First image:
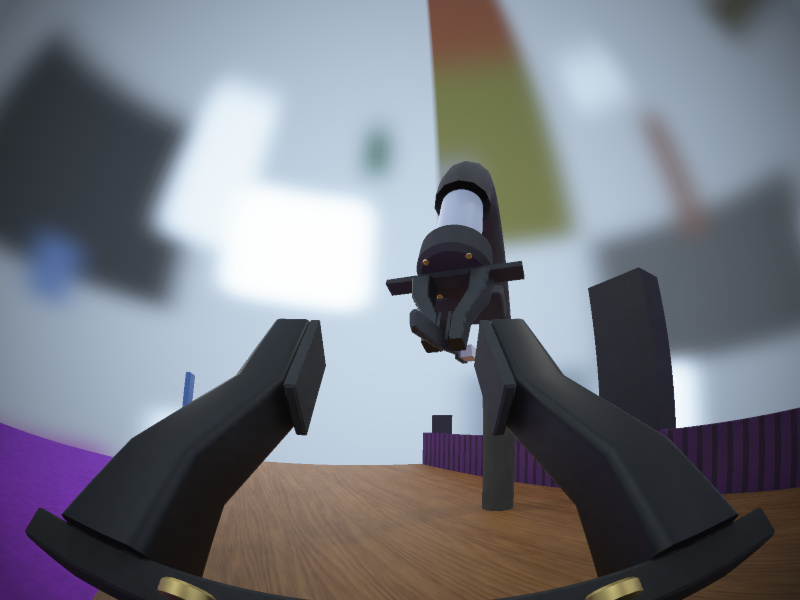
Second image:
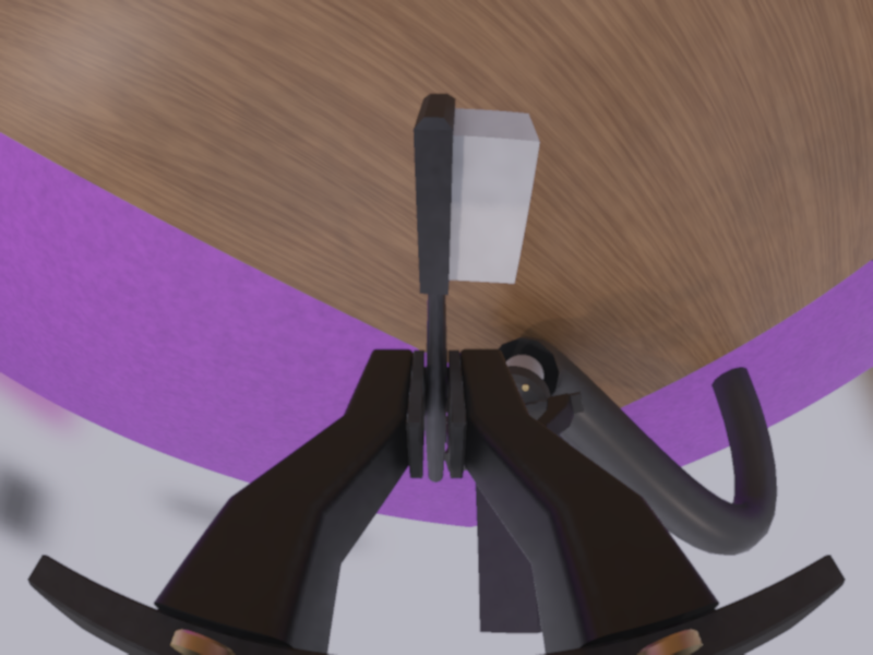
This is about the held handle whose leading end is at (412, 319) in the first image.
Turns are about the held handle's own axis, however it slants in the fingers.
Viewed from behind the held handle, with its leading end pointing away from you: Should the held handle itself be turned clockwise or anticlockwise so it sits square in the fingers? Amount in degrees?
Anticlockwise, 4°

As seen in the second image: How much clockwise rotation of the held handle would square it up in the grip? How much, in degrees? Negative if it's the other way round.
-4

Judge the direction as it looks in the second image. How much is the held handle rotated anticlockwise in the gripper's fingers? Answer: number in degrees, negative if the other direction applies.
-4

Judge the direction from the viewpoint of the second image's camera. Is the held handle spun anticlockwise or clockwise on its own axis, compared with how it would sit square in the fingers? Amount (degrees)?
Clockwise, 4°
